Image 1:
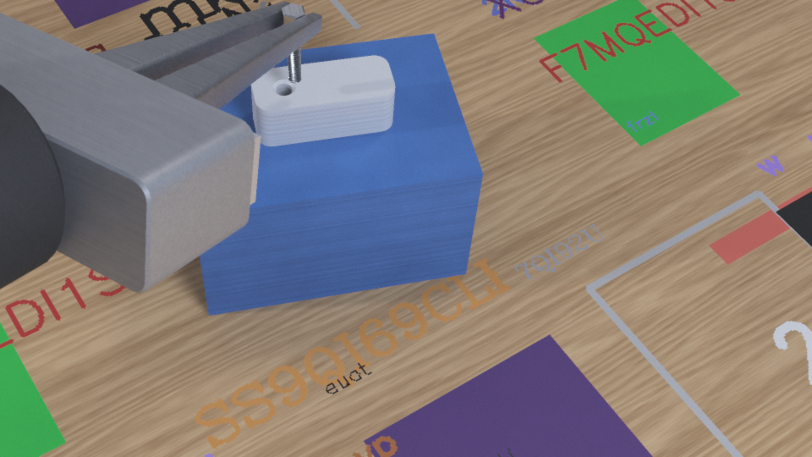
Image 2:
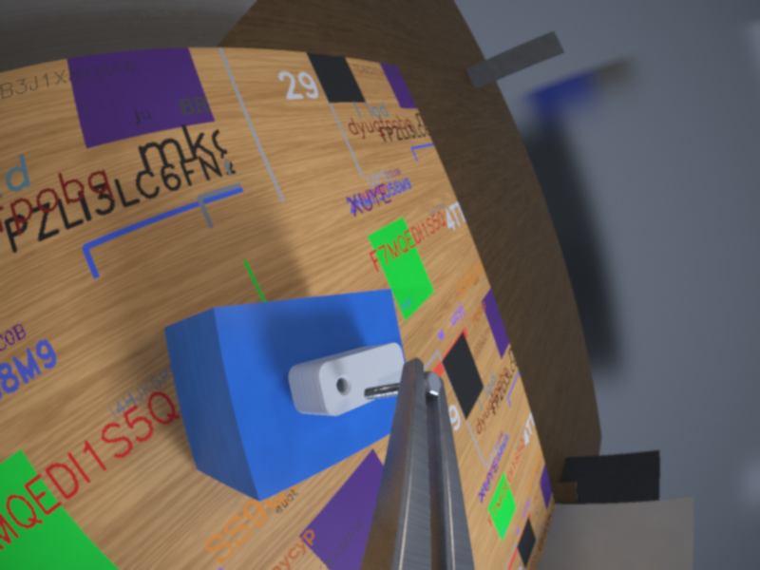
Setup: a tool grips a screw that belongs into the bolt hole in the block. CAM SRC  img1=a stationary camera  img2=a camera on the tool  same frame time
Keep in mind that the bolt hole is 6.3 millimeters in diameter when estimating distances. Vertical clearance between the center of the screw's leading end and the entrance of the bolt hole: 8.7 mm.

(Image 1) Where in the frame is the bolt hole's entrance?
x=284, y=87

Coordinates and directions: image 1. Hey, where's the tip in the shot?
x=294, y=79

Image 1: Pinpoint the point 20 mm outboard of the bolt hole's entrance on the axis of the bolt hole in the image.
x=282, y=49

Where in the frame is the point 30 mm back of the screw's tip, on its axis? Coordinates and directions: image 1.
x=293, y=14

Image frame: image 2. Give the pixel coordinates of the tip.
x=367, y=393

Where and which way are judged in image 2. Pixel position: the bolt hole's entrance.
x=344, y=385

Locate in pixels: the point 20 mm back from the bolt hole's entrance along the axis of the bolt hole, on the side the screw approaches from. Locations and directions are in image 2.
x=381, y=383

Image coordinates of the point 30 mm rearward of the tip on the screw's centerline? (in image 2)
x=430, y=383

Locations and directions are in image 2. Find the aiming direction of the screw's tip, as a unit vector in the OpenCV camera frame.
[-0.75, 0.29, 0.59]

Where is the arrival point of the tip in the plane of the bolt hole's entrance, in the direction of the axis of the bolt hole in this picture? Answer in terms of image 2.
x=352, y=394

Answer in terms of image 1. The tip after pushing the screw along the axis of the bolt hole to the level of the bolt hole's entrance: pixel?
x=295, y=95

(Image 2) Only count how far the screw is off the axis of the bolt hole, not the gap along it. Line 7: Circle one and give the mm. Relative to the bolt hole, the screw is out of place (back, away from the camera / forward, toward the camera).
Back, away from the camera, 4.5 mm

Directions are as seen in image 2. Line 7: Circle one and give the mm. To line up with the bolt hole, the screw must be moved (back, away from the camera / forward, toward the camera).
Forward, toward the camera, 4.5 mm

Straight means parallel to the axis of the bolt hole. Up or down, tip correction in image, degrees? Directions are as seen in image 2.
Up 5.6°
